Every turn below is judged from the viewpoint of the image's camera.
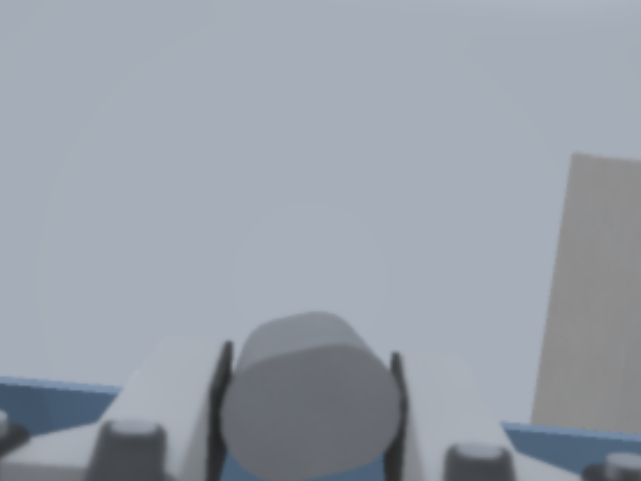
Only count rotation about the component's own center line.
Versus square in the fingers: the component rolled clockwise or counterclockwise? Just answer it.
Counterclockwise
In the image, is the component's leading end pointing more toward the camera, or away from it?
Away
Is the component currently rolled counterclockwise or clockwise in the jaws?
Counterclockwise
